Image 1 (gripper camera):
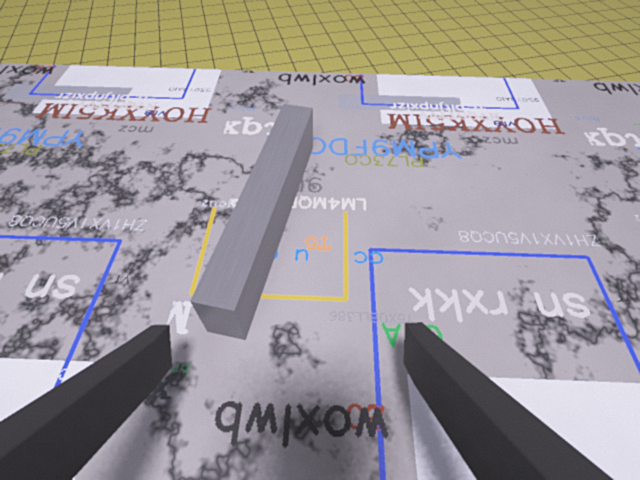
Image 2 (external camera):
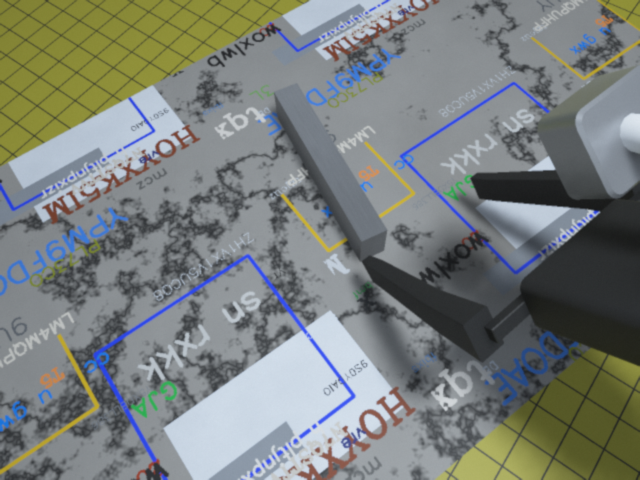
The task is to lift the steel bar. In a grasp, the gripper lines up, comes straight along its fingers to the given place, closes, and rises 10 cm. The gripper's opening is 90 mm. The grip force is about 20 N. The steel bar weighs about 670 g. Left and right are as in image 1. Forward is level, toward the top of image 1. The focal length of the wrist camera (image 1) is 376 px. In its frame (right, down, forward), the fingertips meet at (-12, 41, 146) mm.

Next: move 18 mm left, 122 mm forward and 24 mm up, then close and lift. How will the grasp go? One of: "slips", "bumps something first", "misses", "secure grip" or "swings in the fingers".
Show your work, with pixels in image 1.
Open fingertips: (178, 103) and (349, 104)
Their height above the table: 54 mm
Way in: clear.
Between the pads: nothing. They close 23 mm short of it.
Answer: misses

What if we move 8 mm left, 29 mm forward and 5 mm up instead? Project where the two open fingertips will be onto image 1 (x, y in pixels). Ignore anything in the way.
(163, 273) and (377, 271)

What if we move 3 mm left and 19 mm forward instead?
(174, 301) and (390, 299)
